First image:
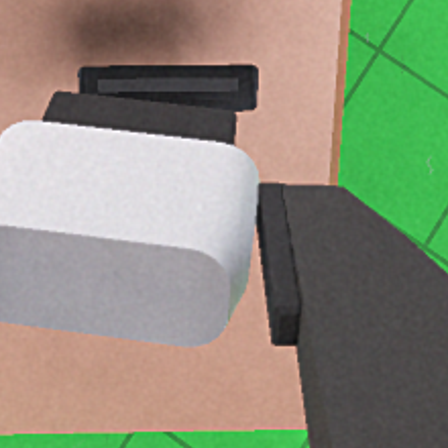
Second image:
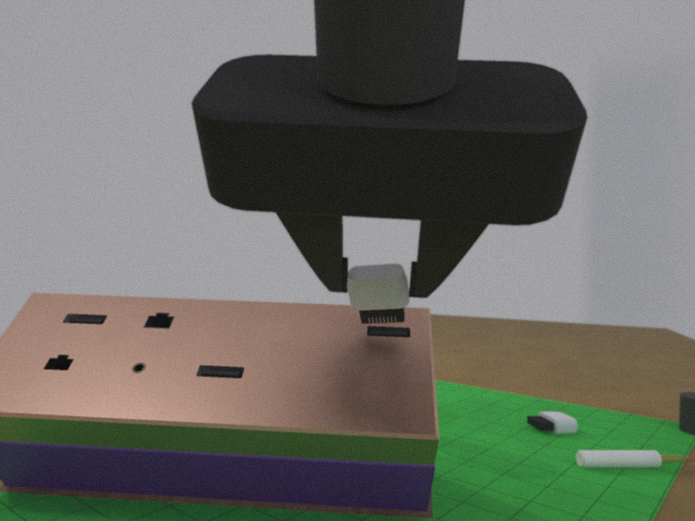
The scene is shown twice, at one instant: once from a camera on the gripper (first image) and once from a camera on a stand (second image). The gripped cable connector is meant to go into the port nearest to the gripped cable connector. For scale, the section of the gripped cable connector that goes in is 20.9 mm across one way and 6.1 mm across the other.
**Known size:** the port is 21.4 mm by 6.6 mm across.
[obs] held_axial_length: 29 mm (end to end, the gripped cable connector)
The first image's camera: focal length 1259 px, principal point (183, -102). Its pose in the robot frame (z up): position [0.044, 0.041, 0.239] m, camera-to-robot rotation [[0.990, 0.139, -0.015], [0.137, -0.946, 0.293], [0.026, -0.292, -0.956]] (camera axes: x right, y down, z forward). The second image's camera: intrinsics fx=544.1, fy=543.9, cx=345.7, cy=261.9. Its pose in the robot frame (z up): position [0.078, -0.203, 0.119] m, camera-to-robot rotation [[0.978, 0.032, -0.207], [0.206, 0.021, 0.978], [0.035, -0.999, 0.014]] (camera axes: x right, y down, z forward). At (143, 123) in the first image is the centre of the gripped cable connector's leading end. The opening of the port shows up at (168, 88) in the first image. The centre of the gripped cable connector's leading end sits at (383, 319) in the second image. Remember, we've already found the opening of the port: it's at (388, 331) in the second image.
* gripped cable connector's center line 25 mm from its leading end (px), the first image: (101, 259)
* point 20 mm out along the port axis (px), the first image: (171, 195)
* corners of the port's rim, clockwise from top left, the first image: (77, 65), (259, 64), (257, 111), (79, 113)
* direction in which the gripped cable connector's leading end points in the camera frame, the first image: [0.13, -0.35, 0.93]
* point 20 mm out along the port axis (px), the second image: (390, 302)
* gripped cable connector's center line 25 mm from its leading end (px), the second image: (376, 278)
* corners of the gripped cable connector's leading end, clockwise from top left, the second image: (362, 315), (405, 313), (404, 322), (361, 324)
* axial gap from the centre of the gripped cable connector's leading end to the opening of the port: 8.0 mm
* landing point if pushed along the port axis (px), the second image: (382, 330)
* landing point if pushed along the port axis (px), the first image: (143, 83)

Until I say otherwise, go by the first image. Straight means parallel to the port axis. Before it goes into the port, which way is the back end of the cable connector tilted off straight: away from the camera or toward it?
The back end is tilted 4° toward the camera.

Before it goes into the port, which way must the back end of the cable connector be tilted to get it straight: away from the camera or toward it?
The back end must be tilted 4° away from the camera.

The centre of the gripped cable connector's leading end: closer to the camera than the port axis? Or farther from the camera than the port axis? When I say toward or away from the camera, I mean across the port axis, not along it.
closer

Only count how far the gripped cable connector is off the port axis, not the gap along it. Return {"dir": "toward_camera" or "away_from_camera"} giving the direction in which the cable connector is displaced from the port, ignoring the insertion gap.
{"dir": "toward_camera"}

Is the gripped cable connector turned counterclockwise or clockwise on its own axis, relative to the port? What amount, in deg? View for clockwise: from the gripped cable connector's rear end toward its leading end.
clockwise, 2°

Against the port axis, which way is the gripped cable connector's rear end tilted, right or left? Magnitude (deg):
left, 9°

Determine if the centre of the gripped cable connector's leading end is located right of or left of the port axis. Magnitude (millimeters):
left, 2.9 mm

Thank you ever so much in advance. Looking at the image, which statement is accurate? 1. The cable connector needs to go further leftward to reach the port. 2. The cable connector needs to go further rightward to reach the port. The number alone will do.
2

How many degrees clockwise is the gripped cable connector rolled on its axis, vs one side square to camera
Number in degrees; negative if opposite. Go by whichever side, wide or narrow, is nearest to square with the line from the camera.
-12
